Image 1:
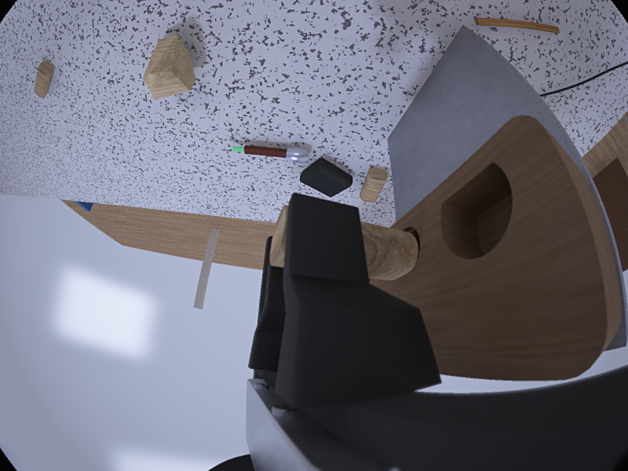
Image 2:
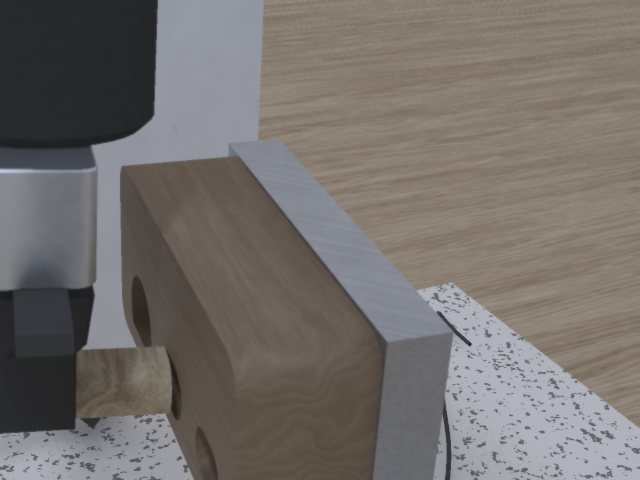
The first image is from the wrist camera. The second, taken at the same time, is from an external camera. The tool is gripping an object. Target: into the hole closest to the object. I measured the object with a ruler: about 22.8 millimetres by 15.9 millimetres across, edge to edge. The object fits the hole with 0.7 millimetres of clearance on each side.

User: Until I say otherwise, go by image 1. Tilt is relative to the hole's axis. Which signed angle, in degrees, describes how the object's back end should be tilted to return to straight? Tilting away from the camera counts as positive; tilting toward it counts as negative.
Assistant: +7°

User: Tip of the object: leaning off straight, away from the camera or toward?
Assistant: Away

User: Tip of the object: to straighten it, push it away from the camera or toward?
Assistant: Toward

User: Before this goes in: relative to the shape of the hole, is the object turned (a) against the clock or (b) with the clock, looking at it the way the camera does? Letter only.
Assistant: a

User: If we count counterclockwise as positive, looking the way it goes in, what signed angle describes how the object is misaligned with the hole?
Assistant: 6°

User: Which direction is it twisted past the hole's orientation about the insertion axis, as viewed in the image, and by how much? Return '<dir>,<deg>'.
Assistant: counterclockwise,6

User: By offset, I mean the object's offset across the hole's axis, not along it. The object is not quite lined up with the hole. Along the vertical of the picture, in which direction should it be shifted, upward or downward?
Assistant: Upward

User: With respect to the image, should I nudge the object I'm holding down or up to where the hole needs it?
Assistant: up

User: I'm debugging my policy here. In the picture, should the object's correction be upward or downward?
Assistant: Upward
